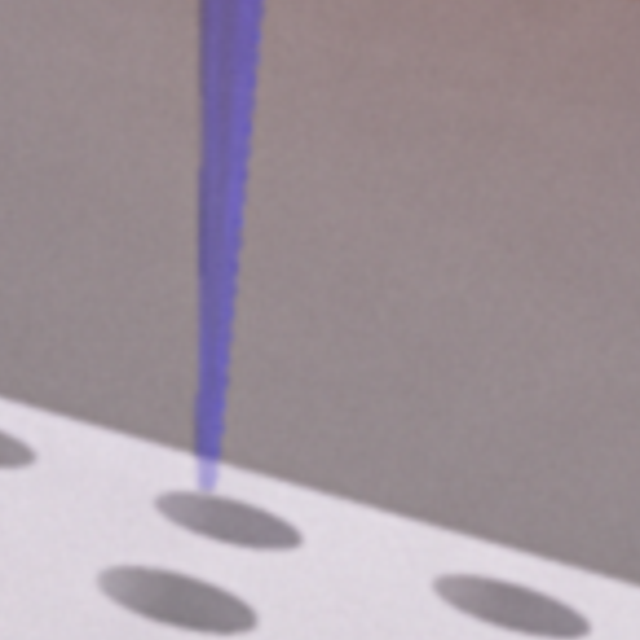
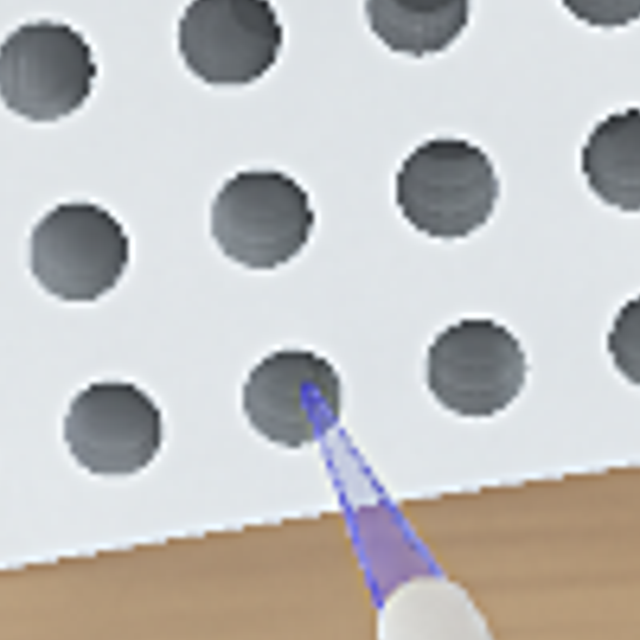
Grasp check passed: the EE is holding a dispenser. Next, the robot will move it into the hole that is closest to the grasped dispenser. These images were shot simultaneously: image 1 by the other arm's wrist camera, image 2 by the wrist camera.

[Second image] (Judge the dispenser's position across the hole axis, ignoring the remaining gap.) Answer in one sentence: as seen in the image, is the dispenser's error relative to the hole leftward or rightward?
Its error is rightward.

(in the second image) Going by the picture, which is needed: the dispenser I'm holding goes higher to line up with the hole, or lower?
lower

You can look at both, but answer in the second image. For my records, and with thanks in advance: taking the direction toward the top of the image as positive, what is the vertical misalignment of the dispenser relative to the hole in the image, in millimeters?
+1 mm

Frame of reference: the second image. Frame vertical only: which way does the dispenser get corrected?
Toward the bottom

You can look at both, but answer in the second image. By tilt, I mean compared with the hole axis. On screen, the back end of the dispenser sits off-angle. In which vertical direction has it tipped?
Down

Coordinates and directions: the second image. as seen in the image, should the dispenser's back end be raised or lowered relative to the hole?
it should be raised.

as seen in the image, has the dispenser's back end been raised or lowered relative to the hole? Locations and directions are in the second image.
it's been lowered.

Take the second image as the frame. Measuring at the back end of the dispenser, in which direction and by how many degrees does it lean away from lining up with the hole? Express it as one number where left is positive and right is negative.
-11.1°

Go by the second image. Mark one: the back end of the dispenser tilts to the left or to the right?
right

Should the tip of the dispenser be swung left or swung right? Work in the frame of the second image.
It should be swung right.
